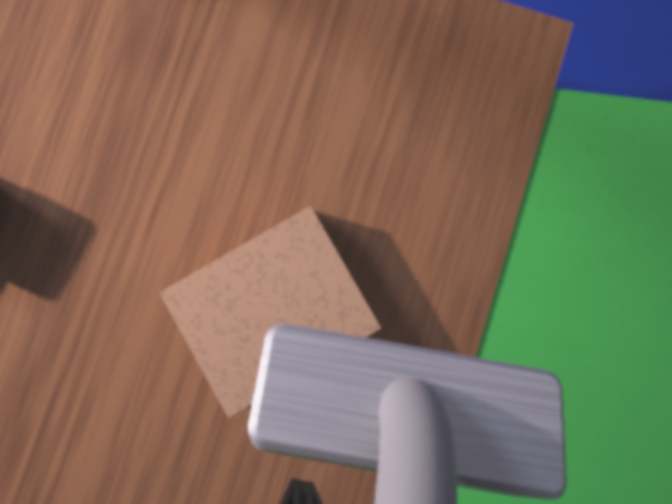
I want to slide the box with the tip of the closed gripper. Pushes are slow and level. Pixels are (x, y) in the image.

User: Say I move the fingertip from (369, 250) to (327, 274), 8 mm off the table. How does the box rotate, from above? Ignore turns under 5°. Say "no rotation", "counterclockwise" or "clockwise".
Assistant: no rotation
